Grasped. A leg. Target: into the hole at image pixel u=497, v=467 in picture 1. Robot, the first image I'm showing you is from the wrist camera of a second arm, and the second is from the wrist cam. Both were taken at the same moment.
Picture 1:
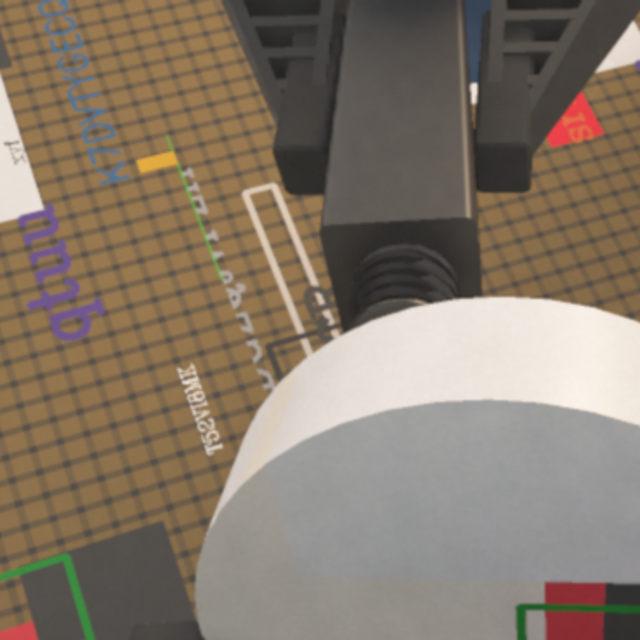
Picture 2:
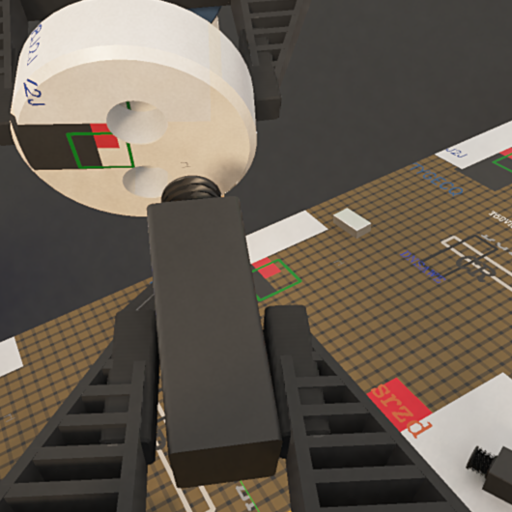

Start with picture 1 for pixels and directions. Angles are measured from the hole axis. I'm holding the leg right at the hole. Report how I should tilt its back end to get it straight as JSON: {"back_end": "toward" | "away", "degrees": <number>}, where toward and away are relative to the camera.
{"back_end": "away", "degrees": 10}

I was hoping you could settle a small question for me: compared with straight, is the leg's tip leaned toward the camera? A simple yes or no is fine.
No

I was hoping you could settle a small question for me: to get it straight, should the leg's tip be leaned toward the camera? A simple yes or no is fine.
Yes

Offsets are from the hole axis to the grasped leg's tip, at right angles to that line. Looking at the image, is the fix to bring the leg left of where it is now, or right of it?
The fix is to bring it right.

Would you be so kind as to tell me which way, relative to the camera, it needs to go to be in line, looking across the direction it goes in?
Toward the camera

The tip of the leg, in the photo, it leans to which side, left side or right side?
right

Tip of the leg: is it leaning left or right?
Right.
